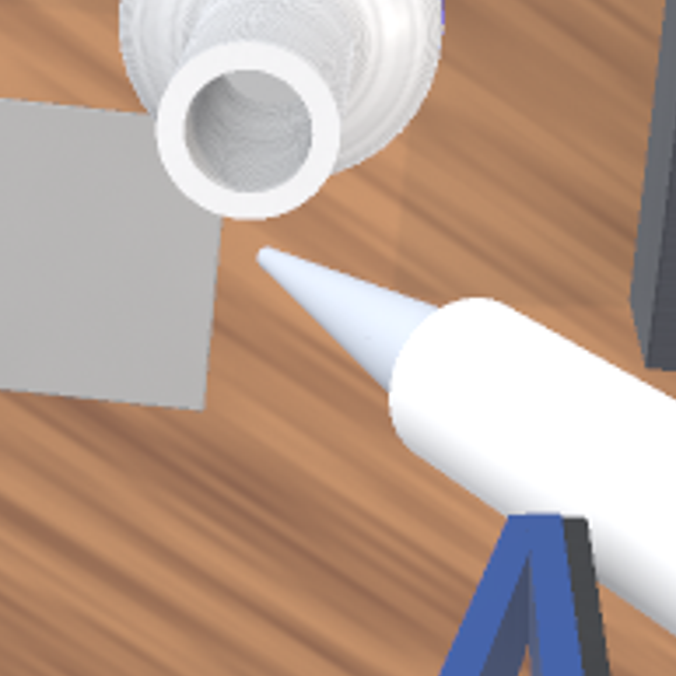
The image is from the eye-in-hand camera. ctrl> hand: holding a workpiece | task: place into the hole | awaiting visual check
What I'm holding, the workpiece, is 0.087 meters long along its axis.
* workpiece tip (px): (266, 257)
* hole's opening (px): (248, 131)
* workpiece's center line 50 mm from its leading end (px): (541, 429)
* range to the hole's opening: 23.4 cm
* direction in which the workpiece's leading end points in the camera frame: [-0.54, -0.21, 0.82]
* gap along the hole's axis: 10 mm
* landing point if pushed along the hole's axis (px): (273, 224)
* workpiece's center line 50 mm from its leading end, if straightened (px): (219, 461)
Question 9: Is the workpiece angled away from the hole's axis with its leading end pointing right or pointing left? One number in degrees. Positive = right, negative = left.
-31
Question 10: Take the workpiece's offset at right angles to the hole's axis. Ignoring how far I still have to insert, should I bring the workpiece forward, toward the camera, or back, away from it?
I should bring it forward.
